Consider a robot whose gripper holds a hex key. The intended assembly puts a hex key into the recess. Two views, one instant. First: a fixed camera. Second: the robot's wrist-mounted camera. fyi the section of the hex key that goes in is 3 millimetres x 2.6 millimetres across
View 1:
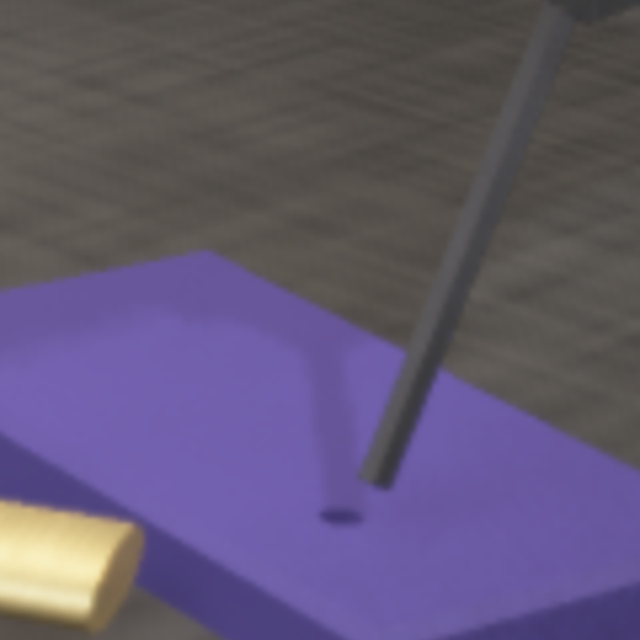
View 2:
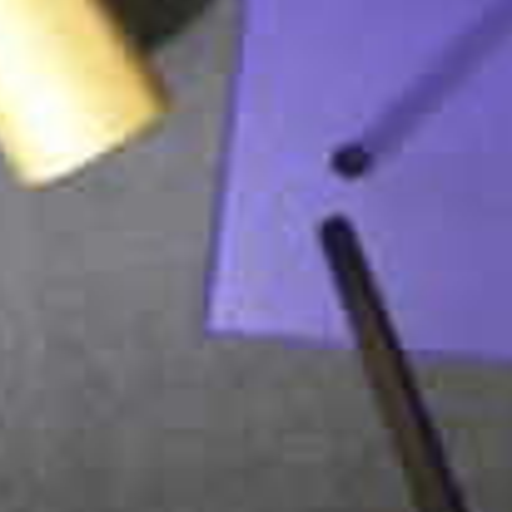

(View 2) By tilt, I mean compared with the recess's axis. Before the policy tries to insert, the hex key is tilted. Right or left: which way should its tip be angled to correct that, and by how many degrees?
Right, 21 degrees
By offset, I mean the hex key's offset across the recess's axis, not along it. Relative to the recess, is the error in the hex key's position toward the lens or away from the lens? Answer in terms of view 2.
Away from the lens
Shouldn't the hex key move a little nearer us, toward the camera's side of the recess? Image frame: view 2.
Yes
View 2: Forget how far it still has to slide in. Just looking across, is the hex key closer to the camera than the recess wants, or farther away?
farther away
